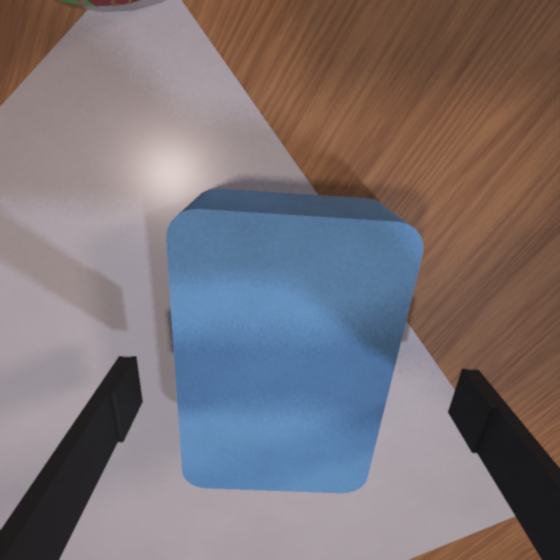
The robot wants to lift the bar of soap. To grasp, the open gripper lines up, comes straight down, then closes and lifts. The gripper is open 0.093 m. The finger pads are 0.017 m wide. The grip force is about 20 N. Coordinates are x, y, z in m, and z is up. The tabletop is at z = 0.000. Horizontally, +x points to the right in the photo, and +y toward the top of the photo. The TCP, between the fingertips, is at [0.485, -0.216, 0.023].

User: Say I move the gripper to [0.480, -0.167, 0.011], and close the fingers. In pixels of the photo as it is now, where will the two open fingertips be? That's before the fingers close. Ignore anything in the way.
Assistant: [106, 202] and [449, 219]

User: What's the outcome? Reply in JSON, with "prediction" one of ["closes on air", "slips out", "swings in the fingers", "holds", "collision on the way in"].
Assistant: {"prediction": "holds"}
